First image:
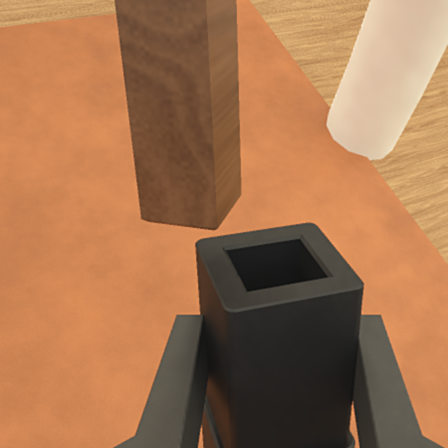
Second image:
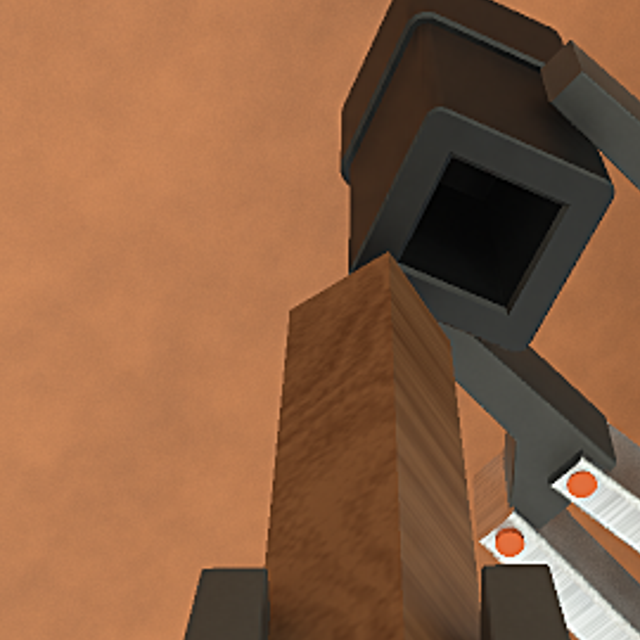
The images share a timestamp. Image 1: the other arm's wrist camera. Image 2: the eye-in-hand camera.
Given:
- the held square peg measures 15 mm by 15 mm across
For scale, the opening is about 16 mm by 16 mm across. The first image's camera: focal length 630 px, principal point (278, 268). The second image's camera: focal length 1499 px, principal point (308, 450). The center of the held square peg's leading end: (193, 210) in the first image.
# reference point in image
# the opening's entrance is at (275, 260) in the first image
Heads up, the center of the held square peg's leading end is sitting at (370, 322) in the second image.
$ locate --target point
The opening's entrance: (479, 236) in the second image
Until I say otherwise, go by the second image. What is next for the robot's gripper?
Roll the held square peg 33° counterclockwise, as seen from its back end. Shift the held square peg 15.2 mm right and 6.8 mm towards the camera. Then guide it straight in.
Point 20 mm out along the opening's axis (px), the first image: (276, 165)
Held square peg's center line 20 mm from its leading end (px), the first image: (186, 109)
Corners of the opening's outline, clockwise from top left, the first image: (225, 247), (299, 235), (329, 275), (247, 289)
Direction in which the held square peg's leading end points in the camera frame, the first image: [-0.01, 0.85, 0.53]
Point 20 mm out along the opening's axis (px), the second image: (491, 299)
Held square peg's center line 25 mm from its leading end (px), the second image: (371, 416)
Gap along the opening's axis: 8.4 mm
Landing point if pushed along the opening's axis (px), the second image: (369, 295)
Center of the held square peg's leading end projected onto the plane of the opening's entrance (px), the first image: (196, 248)
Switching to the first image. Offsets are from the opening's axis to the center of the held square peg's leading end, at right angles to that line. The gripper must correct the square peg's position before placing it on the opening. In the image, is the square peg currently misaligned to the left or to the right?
To the left
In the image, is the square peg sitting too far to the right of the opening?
No
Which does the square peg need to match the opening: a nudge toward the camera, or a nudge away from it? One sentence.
It needs a nudge toward the camera.
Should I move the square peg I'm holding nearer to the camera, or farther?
I should move it nearer.
